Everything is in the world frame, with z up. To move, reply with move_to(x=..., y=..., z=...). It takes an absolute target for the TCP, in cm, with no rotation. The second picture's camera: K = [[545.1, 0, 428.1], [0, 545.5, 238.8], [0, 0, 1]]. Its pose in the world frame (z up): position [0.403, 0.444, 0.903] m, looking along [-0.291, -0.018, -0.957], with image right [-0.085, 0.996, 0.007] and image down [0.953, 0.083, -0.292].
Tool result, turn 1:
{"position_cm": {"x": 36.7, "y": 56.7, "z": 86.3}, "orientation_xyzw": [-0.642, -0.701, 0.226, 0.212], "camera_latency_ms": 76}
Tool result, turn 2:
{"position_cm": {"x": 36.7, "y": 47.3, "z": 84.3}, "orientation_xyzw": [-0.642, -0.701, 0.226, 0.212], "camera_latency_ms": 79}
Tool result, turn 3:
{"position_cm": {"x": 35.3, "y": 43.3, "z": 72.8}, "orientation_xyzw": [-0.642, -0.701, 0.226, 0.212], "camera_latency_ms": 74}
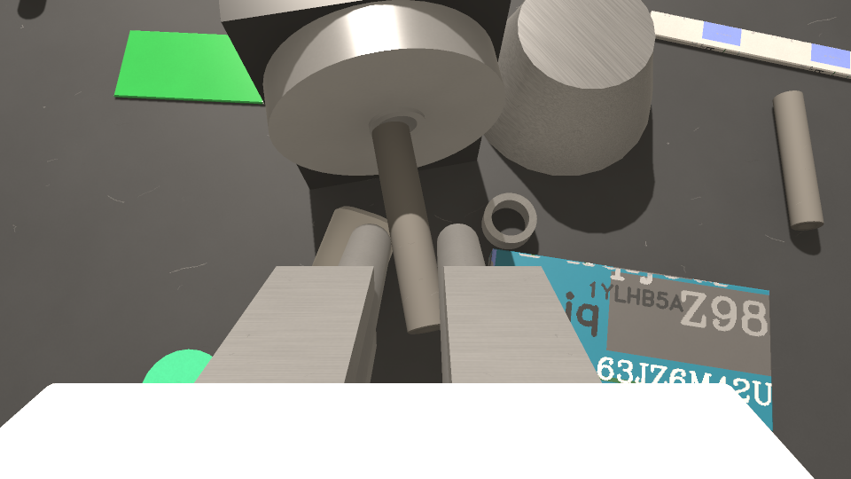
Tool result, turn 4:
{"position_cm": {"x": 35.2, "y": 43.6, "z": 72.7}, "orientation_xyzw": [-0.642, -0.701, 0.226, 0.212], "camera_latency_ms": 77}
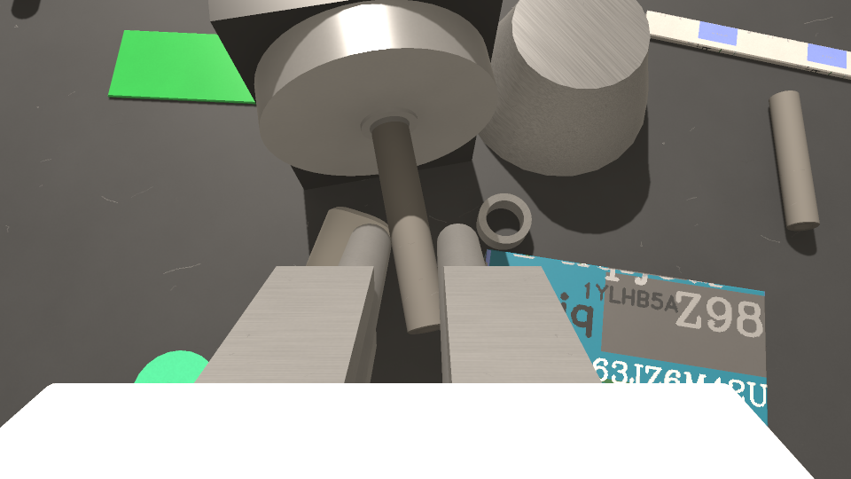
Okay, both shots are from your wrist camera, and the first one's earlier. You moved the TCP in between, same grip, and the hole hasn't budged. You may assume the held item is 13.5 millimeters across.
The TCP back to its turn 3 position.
move_to(x=35.3, y=43.3, z=72.8)
